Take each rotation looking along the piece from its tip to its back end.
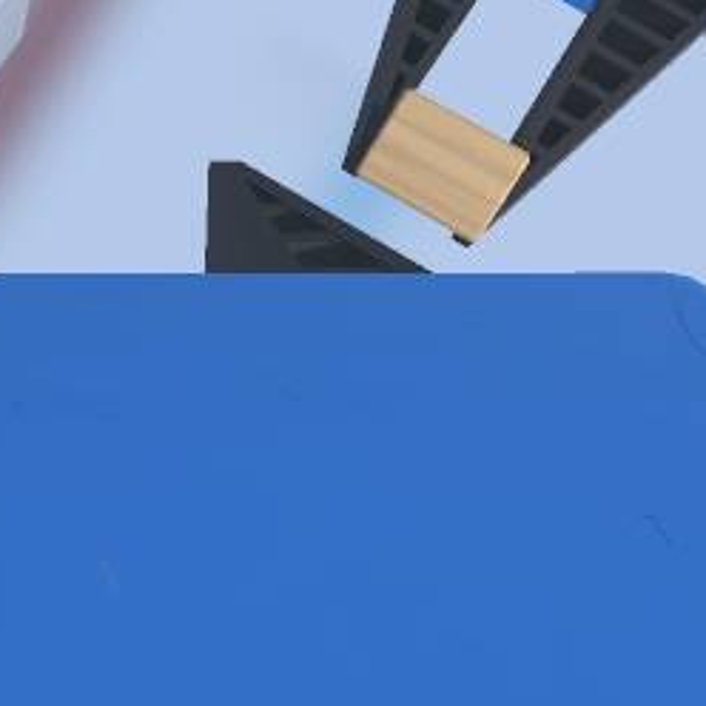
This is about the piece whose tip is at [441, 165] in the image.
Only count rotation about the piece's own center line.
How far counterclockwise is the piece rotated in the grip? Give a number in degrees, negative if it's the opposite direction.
2
